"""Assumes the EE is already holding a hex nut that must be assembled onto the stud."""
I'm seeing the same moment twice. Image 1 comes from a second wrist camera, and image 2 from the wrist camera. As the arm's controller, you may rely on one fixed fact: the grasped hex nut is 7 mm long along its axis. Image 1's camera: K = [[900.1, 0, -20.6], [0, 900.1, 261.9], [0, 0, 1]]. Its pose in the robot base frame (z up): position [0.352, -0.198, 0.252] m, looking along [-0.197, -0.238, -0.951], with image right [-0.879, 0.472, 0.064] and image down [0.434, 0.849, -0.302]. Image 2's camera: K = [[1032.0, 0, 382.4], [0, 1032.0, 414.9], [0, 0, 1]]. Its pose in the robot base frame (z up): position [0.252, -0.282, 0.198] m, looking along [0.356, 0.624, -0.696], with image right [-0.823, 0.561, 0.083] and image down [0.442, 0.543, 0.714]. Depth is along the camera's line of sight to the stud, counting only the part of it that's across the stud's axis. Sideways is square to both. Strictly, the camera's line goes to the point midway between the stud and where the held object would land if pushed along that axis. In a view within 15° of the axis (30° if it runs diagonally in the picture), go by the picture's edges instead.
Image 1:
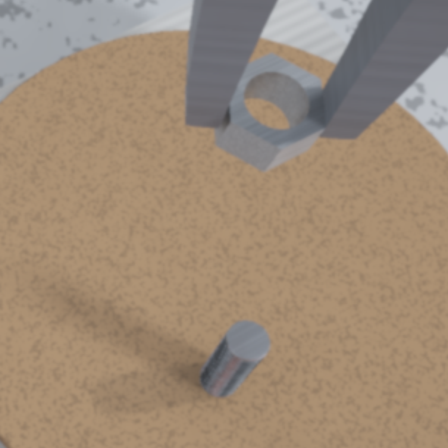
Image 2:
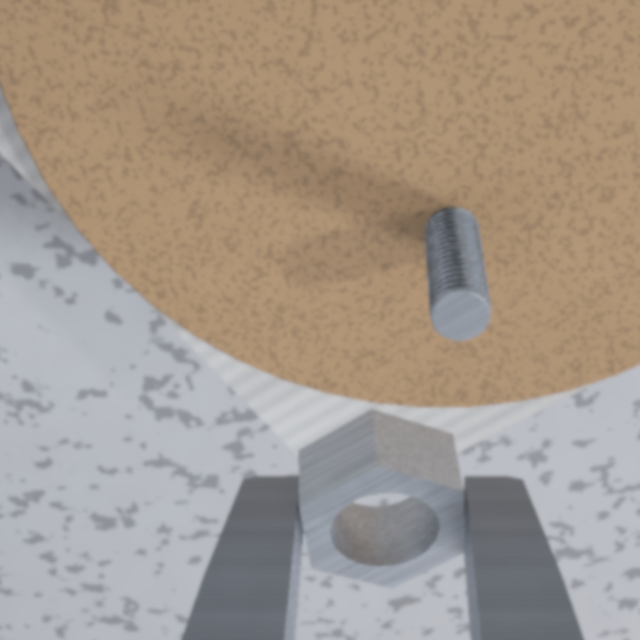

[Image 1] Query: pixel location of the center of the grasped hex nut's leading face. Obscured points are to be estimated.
(258, 125)
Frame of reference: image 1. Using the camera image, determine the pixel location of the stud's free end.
(248, 340)
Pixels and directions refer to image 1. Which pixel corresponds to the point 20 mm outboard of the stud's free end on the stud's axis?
(282, 296)
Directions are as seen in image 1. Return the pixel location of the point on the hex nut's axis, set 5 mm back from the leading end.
(271, 107)
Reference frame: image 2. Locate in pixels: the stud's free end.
(460, 316)
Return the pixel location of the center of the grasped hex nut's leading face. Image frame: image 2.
(378, 470)
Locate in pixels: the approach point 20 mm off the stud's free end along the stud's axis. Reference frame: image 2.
(471, 415)
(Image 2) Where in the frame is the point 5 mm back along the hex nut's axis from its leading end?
(383, 514)
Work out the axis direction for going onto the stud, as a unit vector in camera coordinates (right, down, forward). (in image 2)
[0.00, -0.63, 0.78]
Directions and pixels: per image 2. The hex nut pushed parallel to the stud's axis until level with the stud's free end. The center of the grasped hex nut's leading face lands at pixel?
(380, 217)
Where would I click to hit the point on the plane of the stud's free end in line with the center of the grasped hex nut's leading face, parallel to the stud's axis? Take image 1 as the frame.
(191, 262)
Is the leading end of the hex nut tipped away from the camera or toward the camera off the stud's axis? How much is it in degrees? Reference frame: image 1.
away, 1°
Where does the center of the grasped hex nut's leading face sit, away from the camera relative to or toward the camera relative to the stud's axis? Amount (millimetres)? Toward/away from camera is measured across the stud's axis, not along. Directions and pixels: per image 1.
away, 7.7 mm
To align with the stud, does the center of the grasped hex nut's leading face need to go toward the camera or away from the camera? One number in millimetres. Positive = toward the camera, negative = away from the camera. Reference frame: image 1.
+7.7
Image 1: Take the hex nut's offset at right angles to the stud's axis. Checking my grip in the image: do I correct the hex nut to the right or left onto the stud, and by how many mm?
Right, 15.7 mm
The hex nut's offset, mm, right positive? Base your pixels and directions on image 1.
-15.7 mm
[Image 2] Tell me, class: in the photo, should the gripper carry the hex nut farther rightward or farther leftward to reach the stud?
It should carry it farther rightward.
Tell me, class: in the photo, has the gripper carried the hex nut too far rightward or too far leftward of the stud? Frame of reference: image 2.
It has carried it too far leftward.
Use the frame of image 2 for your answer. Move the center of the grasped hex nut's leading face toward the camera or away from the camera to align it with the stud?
away
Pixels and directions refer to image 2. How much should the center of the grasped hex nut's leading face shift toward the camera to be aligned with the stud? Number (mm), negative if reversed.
-14.9
